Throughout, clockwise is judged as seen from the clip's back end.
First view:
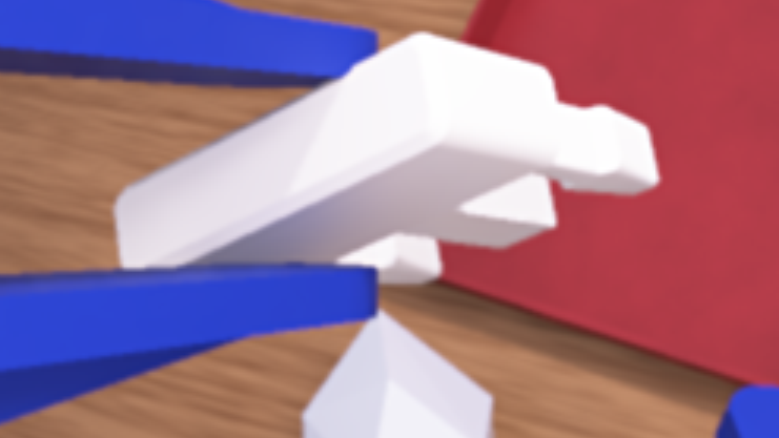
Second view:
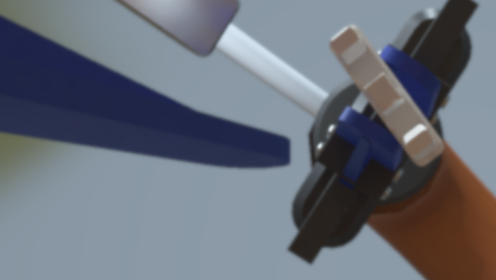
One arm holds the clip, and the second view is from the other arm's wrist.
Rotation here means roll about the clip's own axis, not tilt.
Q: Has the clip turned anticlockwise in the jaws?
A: yes

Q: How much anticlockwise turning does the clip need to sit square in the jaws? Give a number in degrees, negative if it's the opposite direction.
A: -20
